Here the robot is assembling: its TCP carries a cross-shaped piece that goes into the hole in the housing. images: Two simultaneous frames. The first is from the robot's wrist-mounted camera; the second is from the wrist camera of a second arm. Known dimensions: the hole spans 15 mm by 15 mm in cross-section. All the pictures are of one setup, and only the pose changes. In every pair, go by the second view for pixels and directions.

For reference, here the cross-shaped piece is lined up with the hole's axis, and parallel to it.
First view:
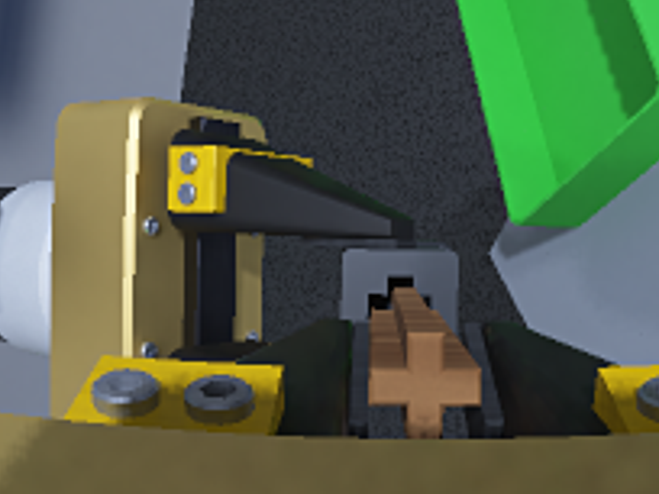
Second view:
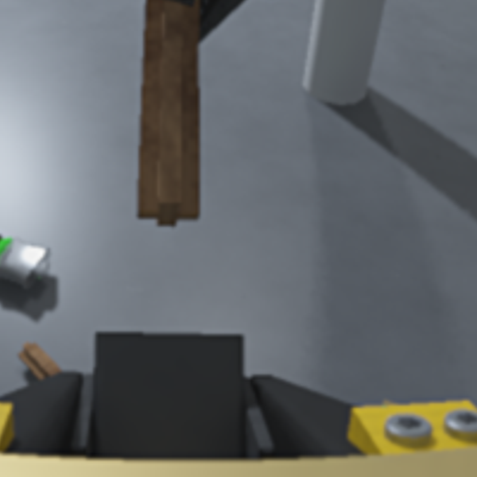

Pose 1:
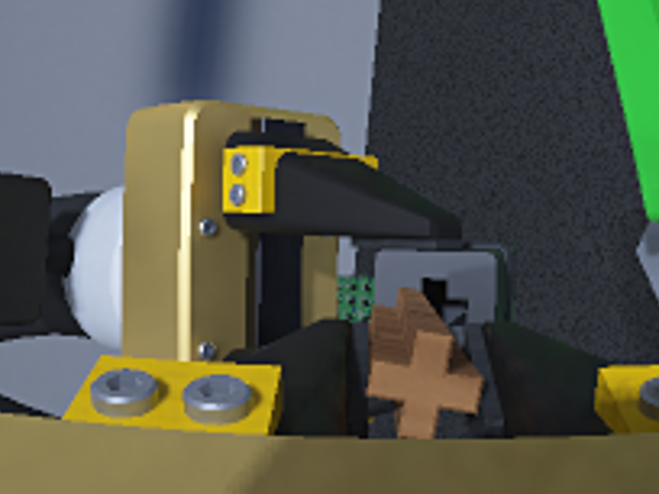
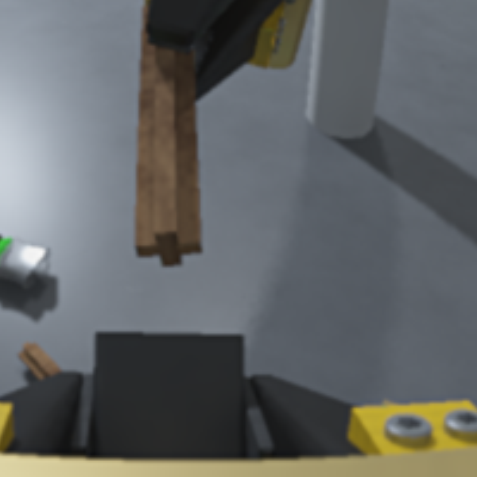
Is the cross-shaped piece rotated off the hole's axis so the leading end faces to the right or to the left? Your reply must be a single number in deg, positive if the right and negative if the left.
+1

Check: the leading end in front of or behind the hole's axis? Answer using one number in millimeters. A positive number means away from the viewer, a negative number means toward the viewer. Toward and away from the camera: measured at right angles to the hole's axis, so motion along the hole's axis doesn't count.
-3.4

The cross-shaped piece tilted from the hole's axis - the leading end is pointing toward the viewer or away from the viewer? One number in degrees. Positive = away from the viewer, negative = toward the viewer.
-13

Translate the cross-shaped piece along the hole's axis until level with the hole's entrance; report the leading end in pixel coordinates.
x=167, y=342

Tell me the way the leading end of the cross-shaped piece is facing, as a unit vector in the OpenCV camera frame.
[0.02, 0.83, -0.56]
